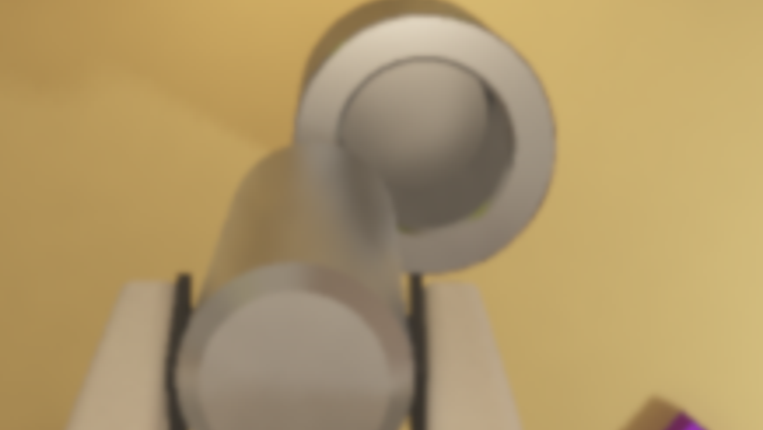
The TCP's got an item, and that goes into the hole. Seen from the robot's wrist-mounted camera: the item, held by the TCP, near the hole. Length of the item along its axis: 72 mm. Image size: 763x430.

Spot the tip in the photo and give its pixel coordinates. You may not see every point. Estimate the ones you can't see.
(312, 221)
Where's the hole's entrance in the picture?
(424, 146)
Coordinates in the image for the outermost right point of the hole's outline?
(509, 146)
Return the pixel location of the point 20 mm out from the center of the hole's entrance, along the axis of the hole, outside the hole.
(433, 169)
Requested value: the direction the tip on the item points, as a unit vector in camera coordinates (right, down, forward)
[0.01, -0.13, 0.99]
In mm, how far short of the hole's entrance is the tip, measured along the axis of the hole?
Unclear when looking along the axis: about 0 to 5 mm. A side view would help.
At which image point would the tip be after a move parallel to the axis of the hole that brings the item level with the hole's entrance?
(312, 219)
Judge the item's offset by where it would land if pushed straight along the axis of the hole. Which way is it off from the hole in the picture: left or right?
Left
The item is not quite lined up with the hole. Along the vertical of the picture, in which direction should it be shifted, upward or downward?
Upward
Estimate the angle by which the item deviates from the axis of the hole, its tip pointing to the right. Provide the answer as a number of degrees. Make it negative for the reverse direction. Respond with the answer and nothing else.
0.7
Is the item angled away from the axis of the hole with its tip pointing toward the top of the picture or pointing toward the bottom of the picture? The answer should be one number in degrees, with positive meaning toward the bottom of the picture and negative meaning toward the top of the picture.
-1.2
